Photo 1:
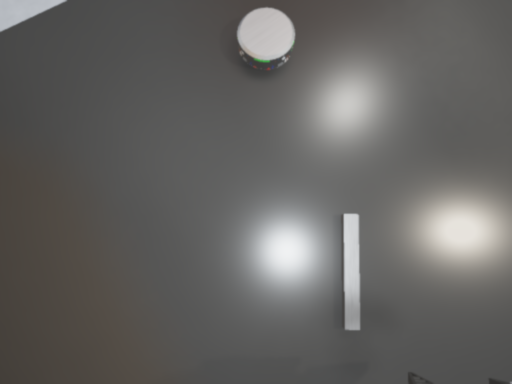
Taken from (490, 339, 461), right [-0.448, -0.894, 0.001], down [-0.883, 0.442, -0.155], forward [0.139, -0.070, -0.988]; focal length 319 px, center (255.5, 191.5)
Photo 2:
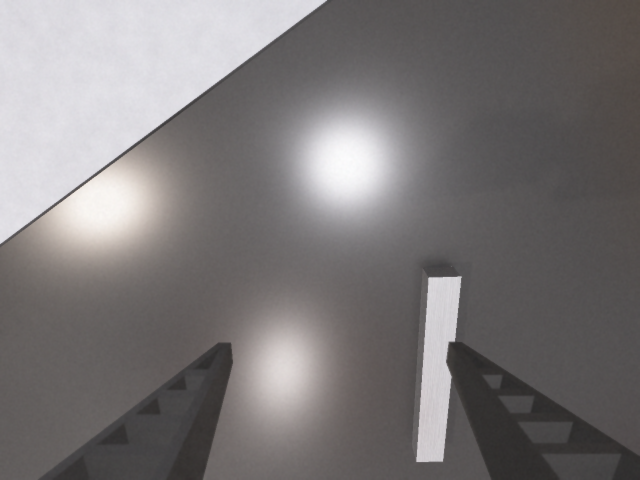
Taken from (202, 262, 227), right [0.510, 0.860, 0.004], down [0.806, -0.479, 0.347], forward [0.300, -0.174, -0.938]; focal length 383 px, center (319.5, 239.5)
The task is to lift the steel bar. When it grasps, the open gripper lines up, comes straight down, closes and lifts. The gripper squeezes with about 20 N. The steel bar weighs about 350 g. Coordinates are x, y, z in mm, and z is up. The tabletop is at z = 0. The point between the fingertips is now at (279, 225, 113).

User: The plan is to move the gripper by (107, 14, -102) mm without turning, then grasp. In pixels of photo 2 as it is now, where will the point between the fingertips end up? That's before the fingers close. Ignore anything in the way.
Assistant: (426, 363)

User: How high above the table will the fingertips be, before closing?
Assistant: 11 mm

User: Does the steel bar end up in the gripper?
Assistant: Yes
